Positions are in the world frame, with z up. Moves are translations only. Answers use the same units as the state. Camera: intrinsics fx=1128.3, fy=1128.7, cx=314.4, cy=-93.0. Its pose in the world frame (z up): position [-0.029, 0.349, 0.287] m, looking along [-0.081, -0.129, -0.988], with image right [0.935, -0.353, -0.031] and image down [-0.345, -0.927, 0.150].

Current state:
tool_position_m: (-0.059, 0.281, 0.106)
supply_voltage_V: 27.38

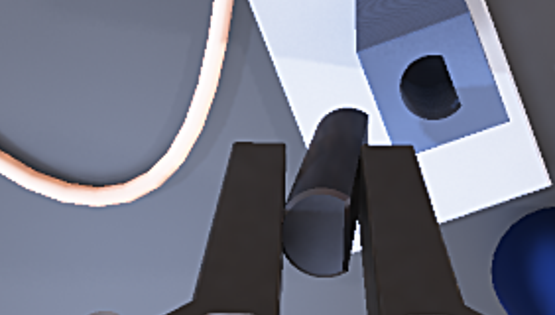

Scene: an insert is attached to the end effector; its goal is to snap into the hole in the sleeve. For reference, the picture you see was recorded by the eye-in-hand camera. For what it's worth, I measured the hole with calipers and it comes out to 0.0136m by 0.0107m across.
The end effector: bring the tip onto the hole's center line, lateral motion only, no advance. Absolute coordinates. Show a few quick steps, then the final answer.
Now at (-0.059, 0.281, 0.106)
Move by (0.018, 0.001, 0.000)
x: -0.059 + 0.018 = -0.041
y: 0.281 + 0.001 = 0.282
z: 0.106 + 0.000 = 0.106
Final answer: (-0.041, 0.282, 0.106)
